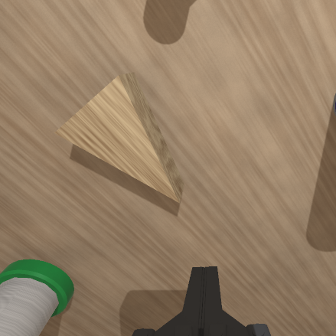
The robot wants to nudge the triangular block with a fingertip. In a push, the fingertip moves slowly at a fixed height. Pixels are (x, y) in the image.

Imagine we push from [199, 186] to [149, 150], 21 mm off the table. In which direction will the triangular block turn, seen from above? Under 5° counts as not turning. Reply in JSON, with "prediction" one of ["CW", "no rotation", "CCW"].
{"prediction": "CW"}
